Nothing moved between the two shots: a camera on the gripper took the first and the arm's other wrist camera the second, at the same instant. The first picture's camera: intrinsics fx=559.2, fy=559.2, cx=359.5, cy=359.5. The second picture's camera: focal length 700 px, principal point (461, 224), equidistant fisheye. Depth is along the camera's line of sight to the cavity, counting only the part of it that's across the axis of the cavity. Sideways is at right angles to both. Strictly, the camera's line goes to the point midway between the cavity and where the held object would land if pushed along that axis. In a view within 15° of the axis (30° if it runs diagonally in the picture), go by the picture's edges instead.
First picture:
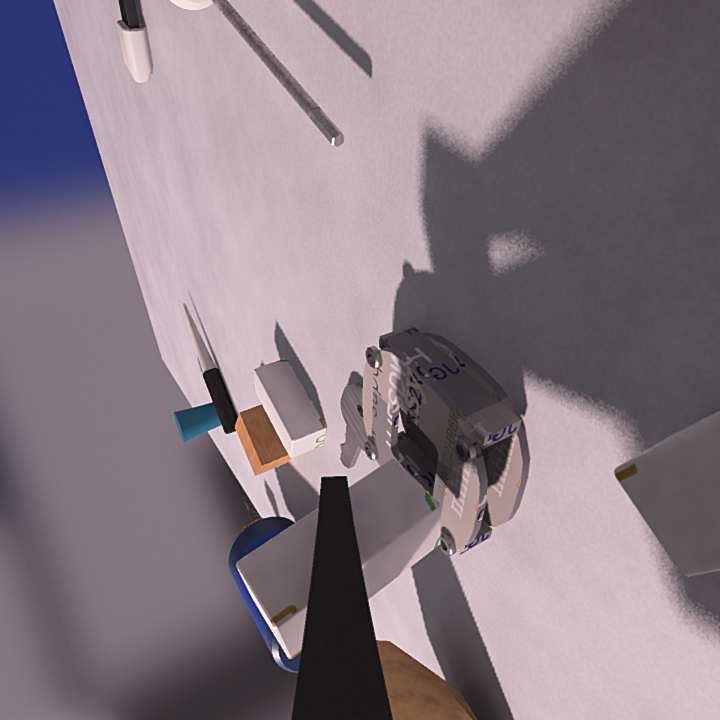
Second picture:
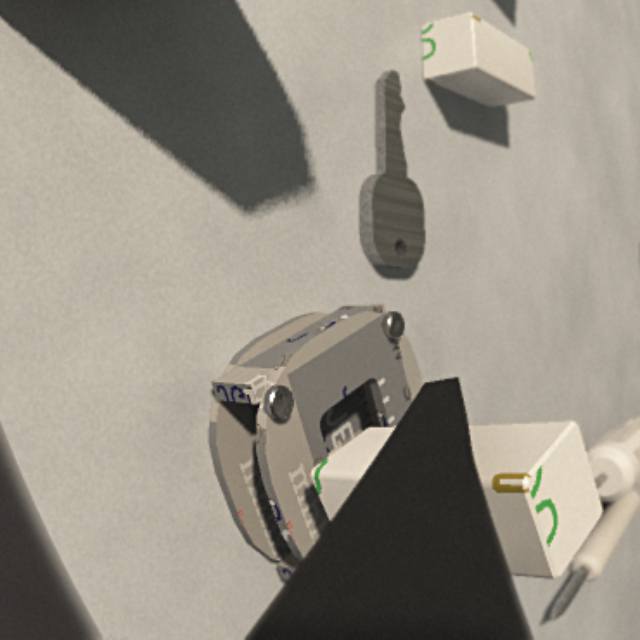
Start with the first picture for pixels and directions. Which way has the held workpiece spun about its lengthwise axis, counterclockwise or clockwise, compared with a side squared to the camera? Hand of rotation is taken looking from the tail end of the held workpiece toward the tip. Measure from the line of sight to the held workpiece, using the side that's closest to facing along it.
Counterclockwise

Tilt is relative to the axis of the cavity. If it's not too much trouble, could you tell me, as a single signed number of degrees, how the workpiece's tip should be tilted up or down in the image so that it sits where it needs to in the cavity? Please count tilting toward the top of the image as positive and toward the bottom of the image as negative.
-8°

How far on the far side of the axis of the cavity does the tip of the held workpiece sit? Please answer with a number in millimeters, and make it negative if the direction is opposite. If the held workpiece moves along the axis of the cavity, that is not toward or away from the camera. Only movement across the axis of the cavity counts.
-8

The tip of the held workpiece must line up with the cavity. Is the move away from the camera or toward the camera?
Away

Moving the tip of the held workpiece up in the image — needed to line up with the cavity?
Yes

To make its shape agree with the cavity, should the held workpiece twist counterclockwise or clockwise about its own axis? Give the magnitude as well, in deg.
0 deg
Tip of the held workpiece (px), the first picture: (417, 500)
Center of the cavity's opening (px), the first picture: (412, 450)
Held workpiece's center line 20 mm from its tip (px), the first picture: (332, 561)
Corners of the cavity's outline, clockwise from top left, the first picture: (393, 400), (439, 449), (431, 501), (390, 451)
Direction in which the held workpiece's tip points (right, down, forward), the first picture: [0.80, -0.46, 0.38]
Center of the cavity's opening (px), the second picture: (360, 439)
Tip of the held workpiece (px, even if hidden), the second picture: (357, 489)
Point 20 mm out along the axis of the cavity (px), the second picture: (468, 448)
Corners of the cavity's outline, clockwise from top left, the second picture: (316, 417), (376, 373), (398, 457), (345, 507)
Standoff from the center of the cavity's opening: 7 mm
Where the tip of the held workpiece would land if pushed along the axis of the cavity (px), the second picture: (319, 483)
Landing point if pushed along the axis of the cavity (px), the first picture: (447, 485)

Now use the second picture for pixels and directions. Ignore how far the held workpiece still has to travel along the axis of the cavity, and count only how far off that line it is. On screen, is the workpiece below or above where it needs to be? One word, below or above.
below

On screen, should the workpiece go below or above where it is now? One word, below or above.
above
